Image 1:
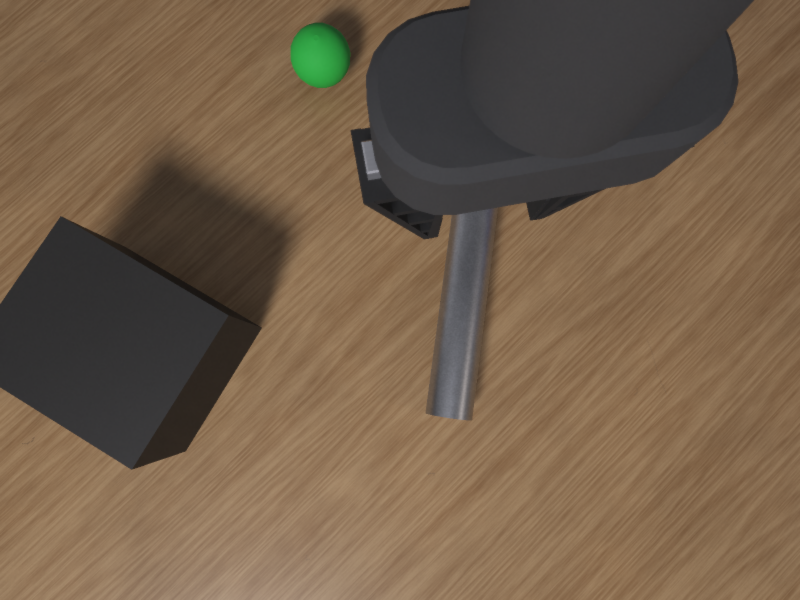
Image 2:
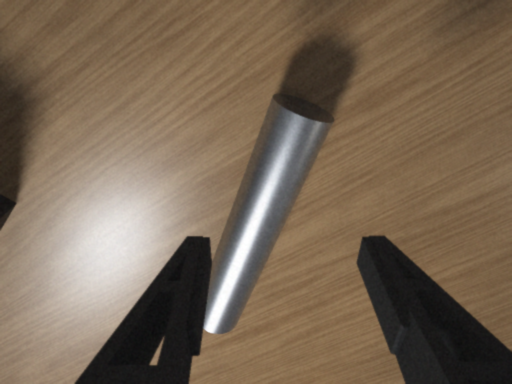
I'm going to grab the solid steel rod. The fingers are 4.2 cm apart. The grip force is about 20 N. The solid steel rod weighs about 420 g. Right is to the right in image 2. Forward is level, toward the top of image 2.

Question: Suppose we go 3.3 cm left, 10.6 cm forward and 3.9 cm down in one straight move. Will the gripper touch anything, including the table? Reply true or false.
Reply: true
